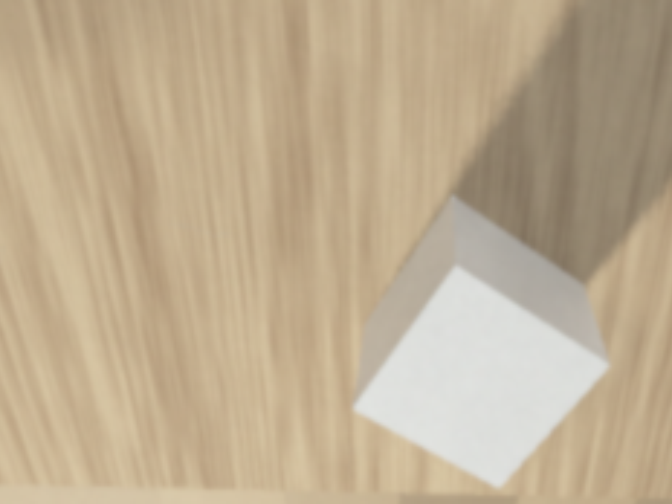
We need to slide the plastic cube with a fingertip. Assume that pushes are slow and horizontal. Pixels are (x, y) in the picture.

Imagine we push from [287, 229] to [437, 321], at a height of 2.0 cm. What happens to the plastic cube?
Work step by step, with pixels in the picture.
In the picture, it goes mostly right.
The center of mass is at [475, 343].
The push's line passes through the center of mass.
Pushing right, through the center of mass, slides it with almost no turn.
Answer: It slides along with almost no turn.
